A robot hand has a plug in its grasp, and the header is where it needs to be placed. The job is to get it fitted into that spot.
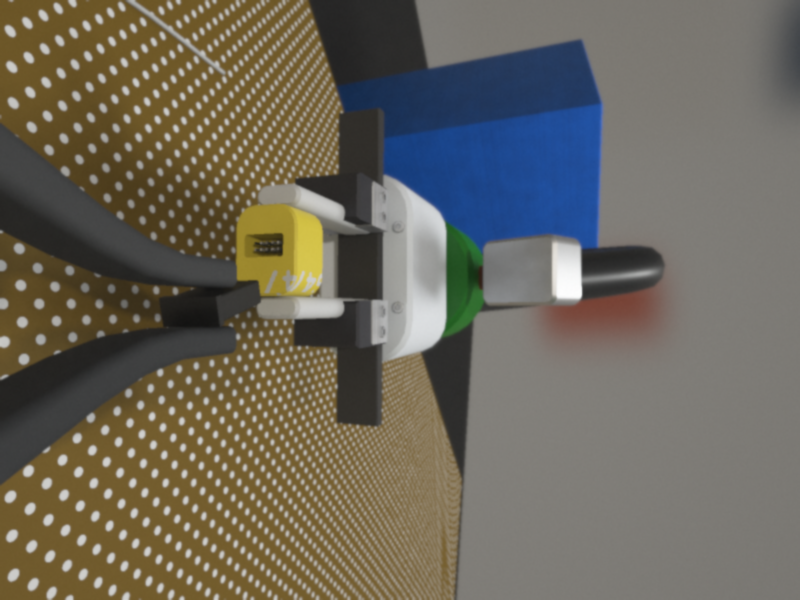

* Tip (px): (238, 292)
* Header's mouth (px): (263, 245)
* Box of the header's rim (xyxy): [244, 232, 283, 257]
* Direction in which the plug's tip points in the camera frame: [0.18, -0.22, 0.96]
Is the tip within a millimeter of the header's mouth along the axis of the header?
No
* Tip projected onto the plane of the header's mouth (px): (265, 293)
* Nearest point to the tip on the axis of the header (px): (236, 239)
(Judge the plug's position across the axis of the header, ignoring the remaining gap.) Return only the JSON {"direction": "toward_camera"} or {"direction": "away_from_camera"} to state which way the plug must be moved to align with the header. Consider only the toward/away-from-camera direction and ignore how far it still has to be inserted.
{"direction": "away_from_camera"}
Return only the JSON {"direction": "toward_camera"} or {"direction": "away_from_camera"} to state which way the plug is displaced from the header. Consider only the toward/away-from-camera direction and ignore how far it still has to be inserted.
{"direction": "toward_camera"}
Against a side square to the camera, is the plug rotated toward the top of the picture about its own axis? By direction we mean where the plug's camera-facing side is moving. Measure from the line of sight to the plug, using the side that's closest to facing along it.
No
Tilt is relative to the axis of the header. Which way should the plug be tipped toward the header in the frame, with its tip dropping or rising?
dropping
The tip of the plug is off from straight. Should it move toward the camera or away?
toward
